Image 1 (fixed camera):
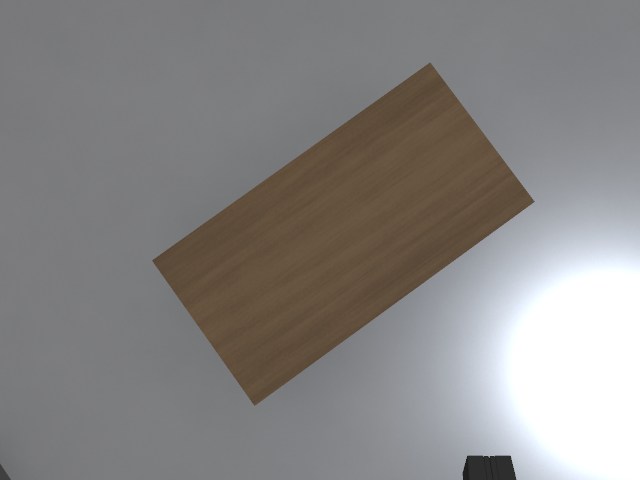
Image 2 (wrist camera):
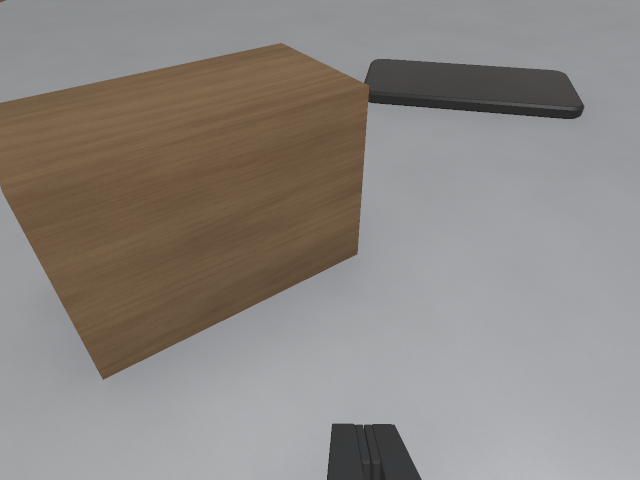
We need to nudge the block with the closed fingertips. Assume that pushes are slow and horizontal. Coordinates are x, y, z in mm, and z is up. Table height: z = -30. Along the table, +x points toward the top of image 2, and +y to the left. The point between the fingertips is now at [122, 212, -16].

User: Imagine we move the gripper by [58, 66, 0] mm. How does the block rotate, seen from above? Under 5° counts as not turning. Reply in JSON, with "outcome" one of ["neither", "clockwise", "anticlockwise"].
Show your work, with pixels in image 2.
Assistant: The push goes from [363, 450] to [162, 284].
In image 2, it goes mostly left.
The center of mass is at [201, 194]. Projected to the push's height, it's at [210, 241].
The push's line passes below the center of mass.
Pushing left, below the center of mass, turns it clockwise.
Answer: {"outcome": "clockwise"}
